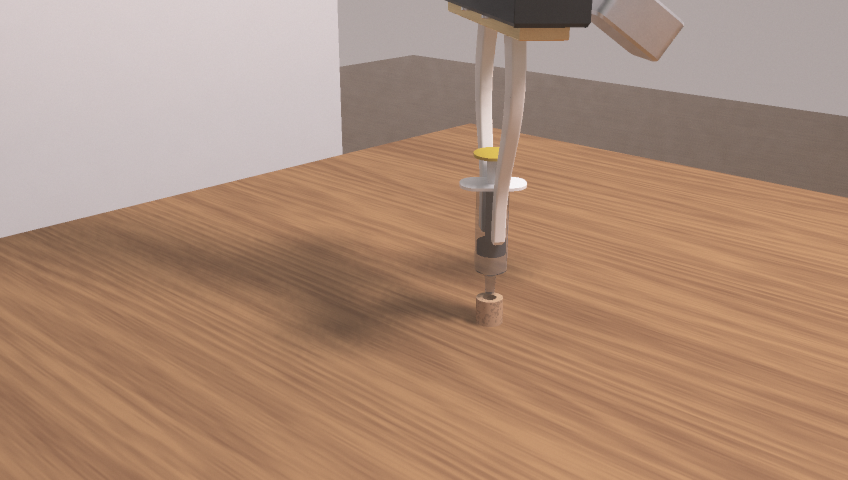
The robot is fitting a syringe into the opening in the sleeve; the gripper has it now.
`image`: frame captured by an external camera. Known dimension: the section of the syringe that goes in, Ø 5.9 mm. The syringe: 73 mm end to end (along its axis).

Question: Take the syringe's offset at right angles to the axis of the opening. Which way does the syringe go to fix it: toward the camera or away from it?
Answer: Toward the camera, 5 mm.

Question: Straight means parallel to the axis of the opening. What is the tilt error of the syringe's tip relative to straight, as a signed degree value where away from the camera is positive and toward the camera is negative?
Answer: +2°

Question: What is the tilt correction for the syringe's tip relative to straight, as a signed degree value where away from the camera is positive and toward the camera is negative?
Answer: -2°
